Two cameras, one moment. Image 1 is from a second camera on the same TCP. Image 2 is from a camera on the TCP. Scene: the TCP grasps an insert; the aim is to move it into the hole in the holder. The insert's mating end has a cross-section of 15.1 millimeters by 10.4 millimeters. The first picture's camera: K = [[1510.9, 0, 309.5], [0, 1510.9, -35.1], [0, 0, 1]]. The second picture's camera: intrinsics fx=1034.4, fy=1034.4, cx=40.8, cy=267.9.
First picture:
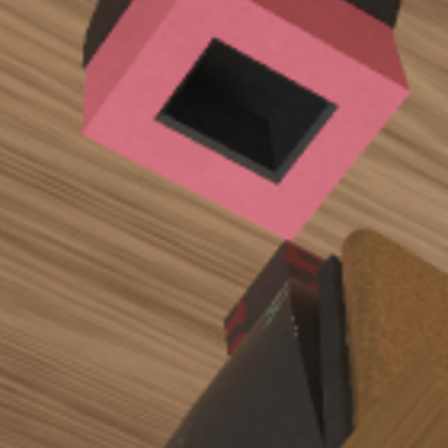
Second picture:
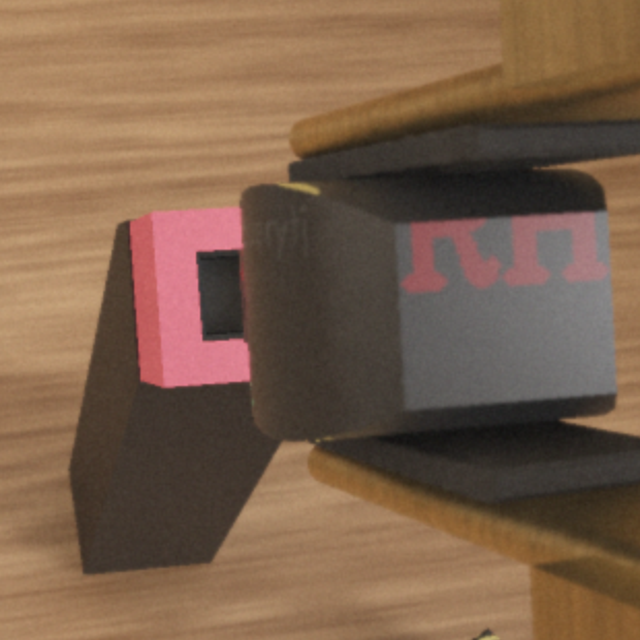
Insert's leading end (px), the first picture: (310, 288)
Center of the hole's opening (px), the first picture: (246, 112)
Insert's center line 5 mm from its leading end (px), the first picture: (316, 317)
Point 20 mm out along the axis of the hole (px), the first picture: (257, 210)
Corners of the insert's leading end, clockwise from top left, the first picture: (286, 239), (373, 283), (332, 335), (246, 292)
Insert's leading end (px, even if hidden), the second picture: (292, 290)
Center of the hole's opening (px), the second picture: (258, 292)
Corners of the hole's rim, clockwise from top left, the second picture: (202, 257), (308, 250), (314, 327), (207, 335)
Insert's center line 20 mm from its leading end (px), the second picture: (365, 297)
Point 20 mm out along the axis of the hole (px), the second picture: (309, 289)
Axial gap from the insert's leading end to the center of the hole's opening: 30 mm
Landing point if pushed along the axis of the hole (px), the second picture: (220, 295)
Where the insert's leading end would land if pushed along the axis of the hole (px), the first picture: (286, 133)

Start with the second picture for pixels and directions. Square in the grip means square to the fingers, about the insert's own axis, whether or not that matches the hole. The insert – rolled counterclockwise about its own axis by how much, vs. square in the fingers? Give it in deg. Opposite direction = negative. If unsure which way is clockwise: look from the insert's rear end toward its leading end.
0

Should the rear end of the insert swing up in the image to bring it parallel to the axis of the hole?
Yes

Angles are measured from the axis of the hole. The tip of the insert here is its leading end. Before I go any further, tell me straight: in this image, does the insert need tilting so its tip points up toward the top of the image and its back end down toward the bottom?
No

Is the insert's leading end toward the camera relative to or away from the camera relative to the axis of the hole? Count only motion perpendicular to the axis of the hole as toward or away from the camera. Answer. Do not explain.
Toward

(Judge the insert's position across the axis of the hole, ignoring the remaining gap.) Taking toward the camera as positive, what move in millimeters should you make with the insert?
-6 mm

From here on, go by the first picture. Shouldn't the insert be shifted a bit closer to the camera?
Yes

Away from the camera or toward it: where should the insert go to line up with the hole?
Toward it
